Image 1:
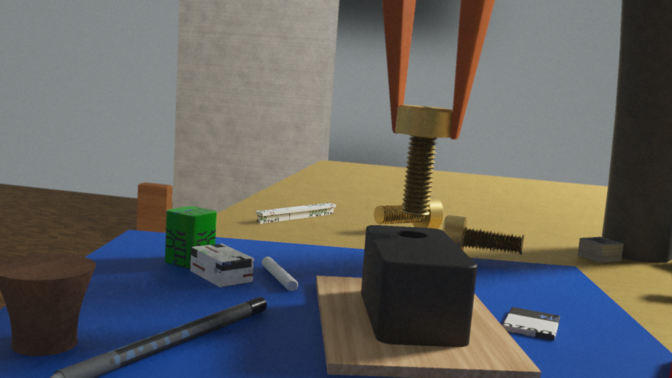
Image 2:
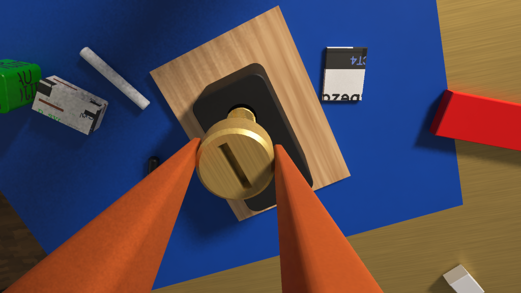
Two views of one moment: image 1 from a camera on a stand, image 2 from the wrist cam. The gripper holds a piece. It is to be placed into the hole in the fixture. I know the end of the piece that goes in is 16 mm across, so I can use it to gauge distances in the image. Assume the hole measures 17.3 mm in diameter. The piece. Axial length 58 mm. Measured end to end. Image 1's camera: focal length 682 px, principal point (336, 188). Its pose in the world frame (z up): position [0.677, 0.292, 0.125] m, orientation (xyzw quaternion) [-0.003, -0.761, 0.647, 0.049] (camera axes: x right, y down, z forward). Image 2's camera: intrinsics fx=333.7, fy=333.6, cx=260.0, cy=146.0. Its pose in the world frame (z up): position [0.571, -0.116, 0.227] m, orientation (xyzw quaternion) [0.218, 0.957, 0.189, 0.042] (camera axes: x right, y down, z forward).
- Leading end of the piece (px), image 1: (415, 213)
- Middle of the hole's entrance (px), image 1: (411, 234)
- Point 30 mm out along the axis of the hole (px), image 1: (416, 180)
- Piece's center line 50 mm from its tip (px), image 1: (424, 121)
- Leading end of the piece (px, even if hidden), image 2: (241, 121)
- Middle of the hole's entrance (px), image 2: (241, 118)
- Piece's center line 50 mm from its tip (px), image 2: (236, 159)
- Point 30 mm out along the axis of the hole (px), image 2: (238, 136)
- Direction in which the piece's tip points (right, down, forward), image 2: [-0.01, -0.37, 0.93]
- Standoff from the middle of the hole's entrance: 11.7 mm
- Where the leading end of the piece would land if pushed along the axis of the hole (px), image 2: (242, 114)
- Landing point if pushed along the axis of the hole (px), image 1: (413, 233)
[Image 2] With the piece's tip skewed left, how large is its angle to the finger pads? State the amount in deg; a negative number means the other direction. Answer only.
+1
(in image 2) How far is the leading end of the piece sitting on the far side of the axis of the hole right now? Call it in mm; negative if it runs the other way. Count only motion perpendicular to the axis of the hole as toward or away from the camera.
-2.0
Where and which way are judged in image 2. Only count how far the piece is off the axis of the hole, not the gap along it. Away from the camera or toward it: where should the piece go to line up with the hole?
Away from it
